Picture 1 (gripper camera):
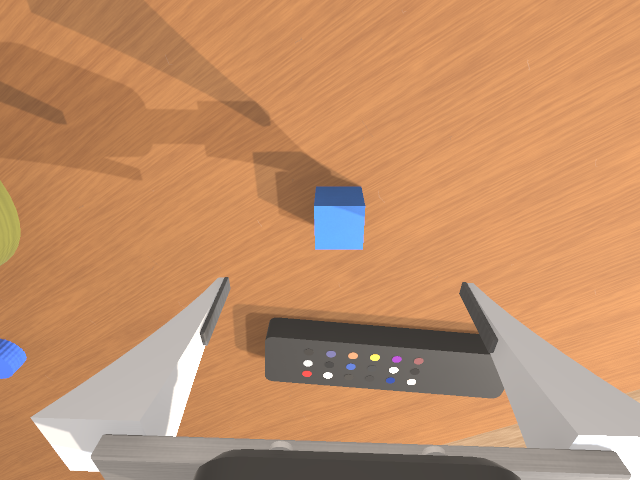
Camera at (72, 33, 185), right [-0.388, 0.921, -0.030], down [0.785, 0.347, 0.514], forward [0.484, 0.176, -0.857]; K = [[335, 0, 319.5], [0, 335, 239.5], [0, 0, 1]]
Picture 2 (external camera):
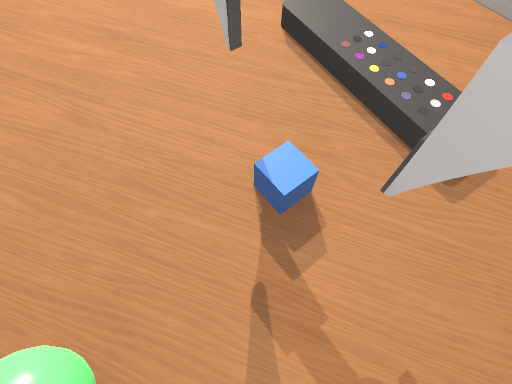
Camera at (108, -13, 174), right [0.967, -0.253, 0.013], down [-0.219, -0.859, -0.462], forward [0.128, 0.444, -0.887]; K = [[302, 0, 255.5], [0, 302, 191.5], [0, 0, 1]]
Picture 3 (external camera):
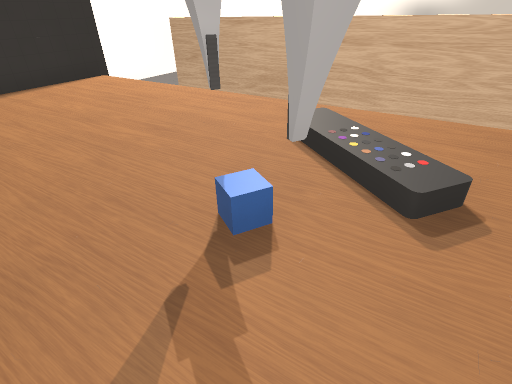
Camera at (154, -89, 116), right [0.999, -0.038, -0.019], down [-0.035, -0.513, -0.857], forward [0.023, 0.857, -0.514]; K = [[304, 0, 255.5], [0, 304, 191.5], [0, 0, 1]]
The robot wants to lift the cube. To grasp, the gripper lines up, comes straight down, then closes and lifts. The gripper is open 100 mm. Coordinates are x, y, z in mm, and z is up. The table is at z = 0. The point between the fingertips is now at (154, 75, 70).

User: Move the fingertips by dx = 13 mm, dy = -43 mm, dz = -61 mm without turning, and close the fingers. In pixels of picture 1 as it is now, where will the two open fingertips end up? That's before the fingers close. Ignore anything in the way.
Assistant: (180, 210) and (350, 212)

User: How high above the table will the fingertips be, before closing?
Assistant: 9 mm

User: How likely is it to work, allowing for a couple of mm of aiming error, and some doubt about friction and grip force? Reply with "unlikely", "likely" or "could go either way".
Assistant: unlikely

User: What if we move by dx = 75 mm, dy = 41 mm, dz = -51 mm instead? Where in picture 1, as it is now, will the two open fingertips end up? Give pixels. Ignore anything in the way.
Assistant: (278, 334) and (422, 338)

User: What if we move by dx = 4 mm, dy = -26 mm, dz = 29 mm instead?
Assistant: (134, 318) and (417, 325)

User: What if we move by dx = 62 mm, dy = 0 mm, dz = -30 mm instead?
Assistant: (216, 325) and (382, 329)

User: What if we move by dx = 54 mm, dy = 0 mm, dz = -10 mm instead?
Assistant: (209, 342) and (394, 347)

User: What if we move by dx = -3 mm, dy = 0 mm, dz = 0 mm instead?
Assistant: (231, 277) and (464, 282)

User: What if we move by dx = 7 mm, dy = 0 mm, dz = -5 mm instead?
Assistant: (228, 287) and (447, 292)

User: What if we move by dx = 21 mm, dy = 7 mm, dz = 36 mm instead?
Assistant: (207, 387) and (473, 394)
